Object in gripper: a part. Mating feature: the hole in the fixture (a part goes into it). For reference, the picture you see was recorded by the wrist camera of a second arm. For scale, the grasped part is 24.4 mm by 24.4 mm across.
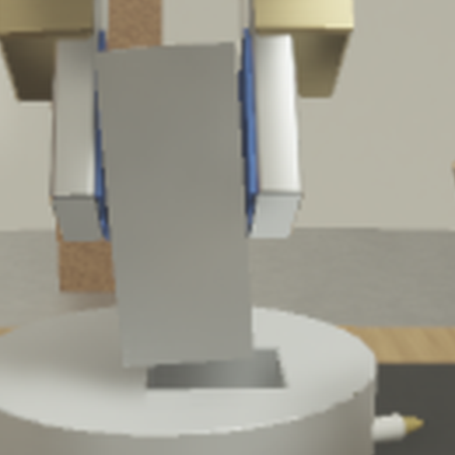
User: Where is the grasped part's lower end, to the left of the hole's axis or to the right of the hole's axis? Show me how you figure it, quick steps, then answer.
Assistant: Tip at (189, 342), hole at (216, 365)
Gap along the axis ≈ 6.4 mm
Pushed straight in, it lands at (190, 373)
Its miss has a component of 26.0 px left
Scale that way ≈ 4.97 px/mm
Offset = 26.0 / 4.97 = 5.2 mm
=> Left
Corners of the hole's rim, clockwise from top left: (153, 347), (276, 345), (286, 387), (148, 388)
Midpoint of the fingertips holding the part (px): (176, 218)
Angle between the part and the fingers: 32 degrees
